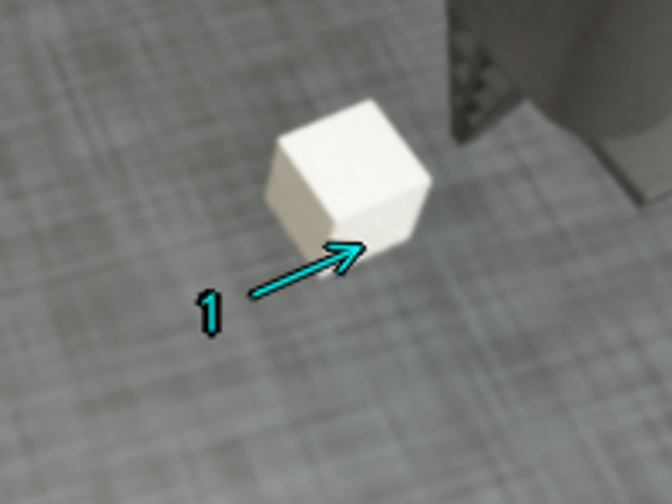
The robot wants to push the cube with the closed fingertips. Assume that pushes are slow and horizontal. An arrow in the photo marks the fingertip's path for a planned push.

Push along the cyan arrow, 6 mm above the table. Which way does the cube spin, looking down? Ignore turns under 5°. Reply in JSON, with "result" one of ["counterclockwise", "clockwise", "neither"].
{"result": "counterclockwise"}
